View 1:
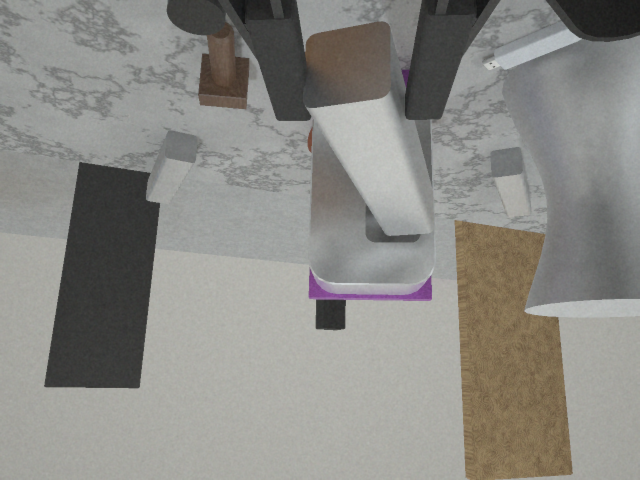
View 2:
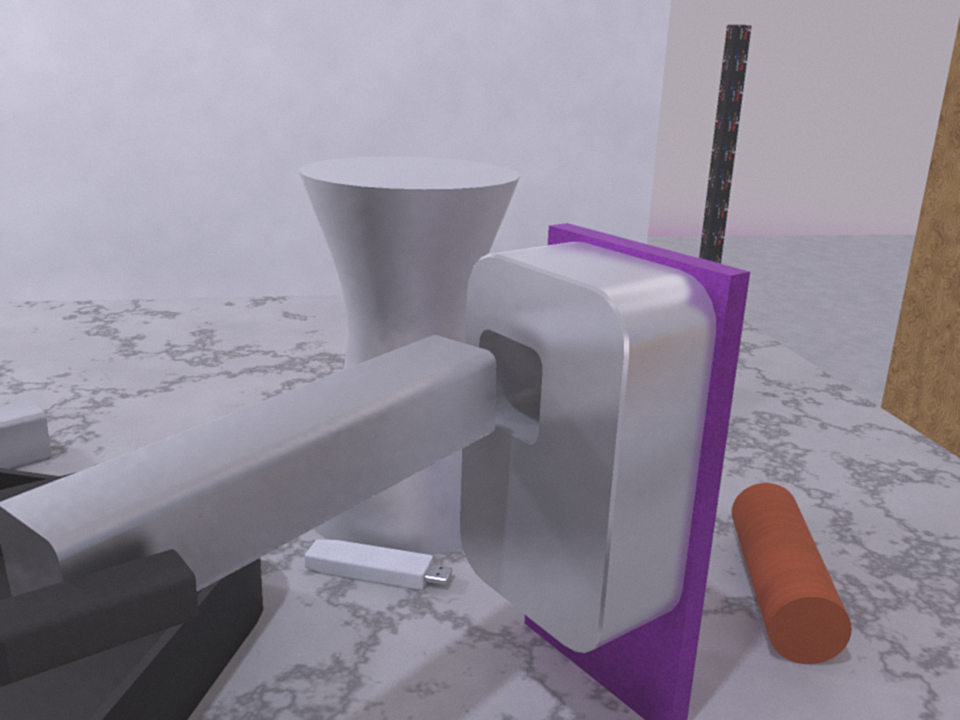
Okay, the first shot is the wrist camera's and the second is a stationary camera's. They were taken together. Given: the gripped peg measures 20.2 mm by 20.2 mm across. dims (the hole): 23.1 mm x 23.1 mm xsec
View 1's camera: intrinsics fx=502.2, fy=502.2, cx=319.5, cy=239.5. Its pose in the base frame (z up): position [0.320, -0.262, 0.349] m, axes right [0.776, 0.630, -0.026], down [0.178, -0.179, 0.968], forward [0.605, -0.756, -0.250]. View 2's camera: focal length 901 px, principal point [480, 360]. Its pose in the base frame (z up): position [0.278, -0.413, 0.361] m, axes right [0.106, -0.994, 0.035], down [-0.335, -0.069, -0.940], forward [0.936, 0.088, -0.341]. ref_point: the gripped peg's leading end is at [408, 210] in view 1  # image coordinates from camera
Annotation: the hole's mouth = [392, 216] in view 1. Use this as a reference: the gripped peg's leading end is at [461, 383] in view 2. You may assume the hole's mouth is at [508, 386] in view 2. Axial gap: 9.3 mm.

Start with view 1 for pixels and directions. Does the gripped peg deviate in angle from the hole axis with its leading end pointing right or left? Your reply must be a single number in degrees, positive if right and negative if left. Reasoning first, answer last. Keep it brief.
Leading end at [408, 210]
50 mm back along its center line: [385, 157]
If it were straight, that would be at [424, 161]
The difference has a component of 38.4 px left
At about 3.22 px/mm, that's 38.4 / 3.22 = 11.9 mm
Its tail end leans asin(11.9 / 50) = 14° that way, so its leading end points right
Answer: 14
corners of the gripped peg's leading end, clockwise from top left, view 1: [383, 189], [432, 185], [434, 233], [383, 236]
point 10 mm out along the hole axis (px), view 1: [394, 208]
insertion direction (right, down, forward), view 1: [0.07, 0.25, 0.97]
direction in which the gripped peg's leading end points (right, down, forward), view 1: [0.30, 0.28, 0.91]
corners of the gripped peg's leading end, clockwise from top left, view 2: [428, 332], [496, 352], [495, 436], [429, 412]
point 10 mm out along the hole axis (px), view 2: [473, 394]
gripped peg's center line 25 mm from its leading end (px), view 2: [383, 419]
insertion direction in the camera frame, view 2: [0.80, -0.18, 0.57]
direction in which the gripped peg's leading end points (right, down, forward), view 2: [0.63, -0.28, 0.72]
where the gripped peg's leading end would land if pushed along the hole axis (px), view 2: [493, 376]
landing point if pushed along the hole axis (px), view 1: [406, 217]
